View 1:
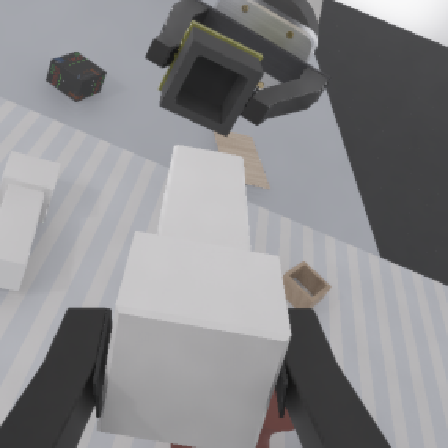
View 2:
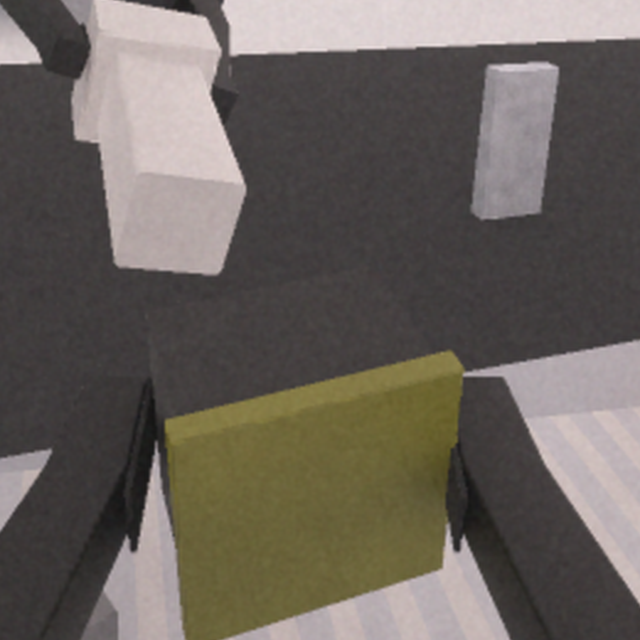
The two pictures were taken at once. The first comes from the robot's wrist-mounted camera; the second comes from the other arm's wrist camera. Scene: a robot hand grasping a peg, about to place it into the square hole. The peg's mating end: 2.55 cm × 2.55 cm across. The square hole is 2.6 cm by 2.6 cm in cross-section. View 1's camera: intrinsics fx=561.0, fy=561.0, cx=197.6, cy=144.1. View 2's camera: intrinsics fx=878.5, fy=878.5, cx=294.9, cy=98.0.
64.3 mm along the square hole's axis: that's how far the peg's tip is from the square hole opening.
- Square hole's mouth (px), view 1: [210, 90]
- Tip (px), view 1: [203, 181]
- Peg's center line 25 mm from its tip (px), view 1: [200, 216]
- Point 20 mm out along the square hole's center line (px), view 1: [212, 107]
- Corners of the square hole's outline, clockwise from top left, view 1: [198, 54], [249, 78], [222, 125], [173, 102]
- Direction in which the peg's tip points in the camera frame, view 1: [0.04, -0.40, 0.92]
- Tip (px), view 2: [180, 225]
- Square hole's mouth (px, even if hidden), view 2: [264, 376]
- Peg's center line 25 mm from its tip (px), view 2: [166, 169]
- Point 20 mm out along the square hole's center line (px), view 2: [232, 301]
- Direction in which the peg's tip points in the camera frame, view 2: [0.25, 0.44, -0.86]
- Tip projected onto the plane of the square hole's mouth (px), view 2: [260, 431]
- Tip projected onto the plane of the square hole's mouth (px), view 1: [201, 112]
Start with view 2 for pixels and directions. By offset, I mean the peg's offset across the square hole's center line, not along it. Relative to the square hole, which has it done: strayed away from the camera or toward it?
away
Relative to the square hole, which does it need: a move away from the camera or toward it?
toward
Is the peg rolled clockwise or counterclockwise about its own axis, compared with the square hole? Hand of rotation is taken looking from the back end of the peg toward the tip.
Counterclockwise
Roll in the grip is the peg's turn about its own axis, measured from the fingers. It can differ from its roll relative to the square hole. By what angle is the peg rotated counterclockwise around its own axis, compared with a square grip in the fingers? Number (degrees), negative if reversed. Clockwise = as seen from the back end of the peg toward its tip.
-10
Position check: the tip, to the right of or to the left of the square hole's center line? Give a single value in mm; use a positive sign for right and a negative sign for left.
-4
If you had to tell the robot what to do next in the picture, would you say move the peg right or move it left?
I'd say move it right.
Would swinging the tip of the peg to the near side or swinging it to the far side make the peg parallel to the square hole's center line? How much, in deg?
1° to the near side
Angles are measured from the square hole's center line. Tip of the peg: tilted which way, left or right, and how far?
4° to the left
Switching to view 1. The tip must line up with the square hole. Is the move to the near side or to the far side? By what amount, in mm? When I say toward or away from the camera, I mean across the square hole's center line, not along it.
10 mm to the near side
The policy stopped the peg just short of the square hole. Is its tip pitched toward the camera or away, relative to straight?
Its tip is pitched away from the camera.
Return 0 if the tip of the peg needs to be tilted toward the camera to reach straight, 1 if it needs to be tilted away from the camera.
0
